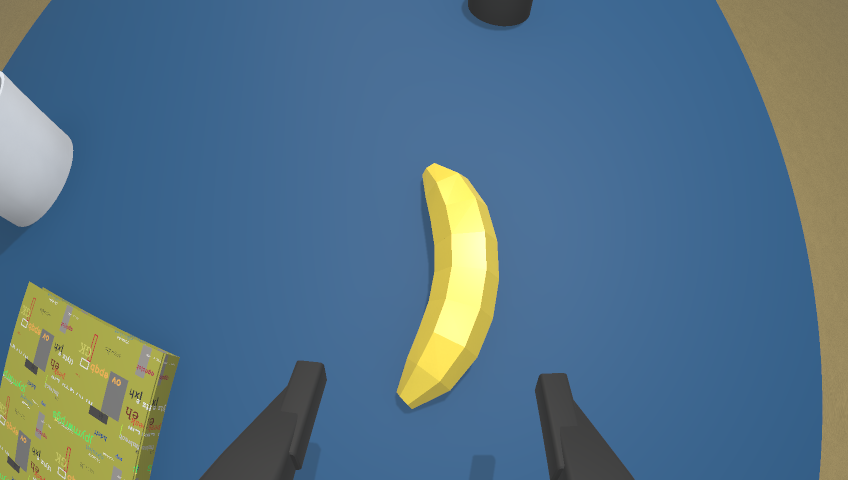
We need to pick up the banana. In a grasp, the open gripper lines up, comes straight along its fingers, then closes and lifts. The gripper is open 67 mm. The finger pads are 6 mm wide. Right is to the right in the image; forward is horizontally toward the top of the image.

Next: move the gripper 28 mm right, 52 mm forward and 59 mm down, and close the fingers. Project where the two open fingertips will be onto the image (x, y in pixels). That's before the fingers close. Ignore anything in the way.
(418, 270) and (556, 276)

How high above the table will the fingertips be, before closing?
10 mm

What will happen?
It's held firmly, and lifts cleanly.

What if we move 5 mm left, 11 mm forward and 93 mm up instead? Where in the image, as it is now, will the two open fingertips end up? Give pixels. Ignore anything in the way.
(131, 223) and (677, 247)

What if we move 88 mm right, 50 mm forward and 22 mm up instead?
(604, 198) and (758, 212)

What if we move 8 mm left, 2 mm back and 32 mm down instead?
(325, 381) and (496, 392)

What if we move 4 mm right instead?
(339, 372) and (549, 381)

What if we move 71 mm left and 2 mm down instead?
(149, 355) and (314, 382)

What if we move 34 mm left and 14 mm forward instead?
(235, 324) and (430, 341)

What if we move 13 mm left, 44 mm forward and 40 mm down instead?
(323, 275) and (478, 283)

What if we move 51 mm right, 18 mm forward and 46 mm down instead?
(472, 336) and (617, 337)
